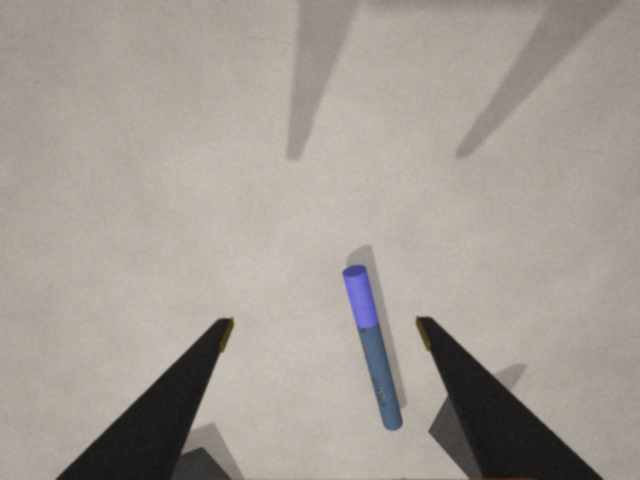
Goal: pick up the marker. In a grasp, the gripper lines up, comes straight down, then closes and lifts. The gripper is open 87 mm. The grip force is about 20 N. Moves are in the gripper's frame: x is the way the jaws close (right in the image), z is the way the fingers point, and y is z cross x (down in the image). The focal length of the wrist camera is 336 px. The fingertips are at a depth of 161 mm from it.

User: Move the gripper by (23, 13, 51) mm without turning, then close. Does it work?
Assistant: No

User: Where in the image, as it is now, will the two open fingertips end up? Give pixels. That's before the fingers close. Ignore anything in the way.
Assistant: (292, 290) and (430, 289)
